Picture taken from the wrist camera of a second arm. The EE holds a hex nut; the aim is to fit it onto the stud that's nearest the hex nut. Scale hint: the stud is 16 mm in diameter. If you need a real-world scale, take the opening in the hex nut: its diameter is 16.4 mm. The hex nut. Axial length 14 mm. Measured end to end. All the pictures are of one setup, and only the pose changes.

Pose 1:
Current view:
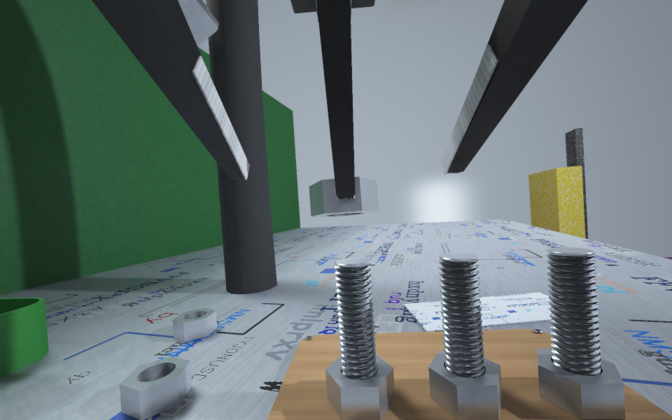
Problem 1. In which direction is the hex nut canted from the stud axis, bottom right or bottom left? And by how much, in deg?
Right, 1°
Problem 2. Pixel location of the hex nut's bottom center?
[344, 214]

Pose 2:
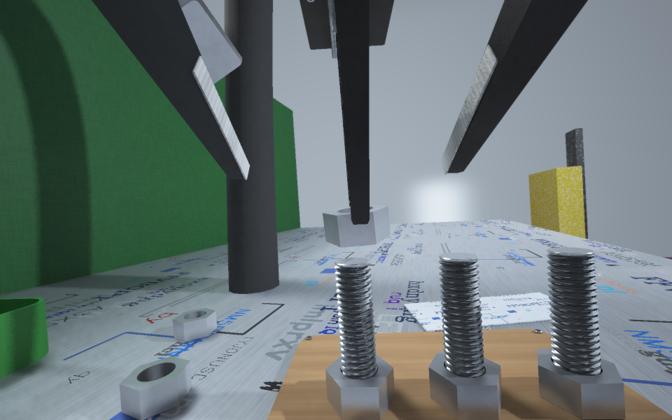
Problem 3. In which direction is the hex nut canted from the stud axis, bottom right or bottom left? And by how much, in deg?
Right, 3°
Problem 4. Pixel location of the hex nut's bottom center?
[358, 238]
